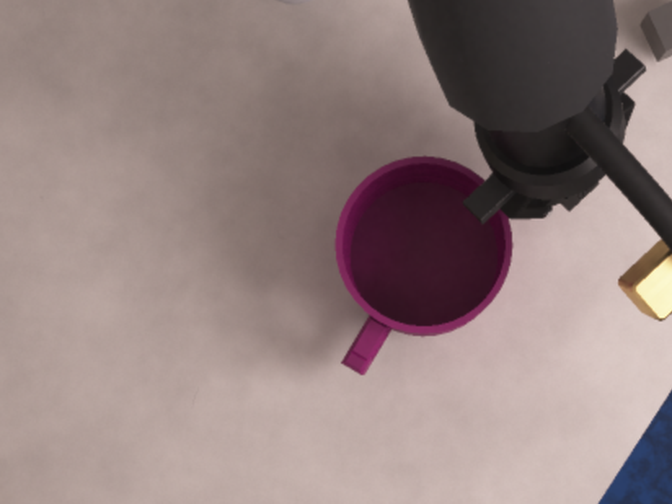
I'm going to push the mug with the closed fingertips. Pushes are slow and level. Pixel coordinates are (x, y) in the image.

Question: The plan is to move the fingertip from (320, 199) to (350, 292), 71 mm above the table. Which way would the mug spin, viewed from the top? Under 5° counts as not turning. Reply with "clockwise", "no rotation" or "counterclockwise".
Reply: counterclockwise
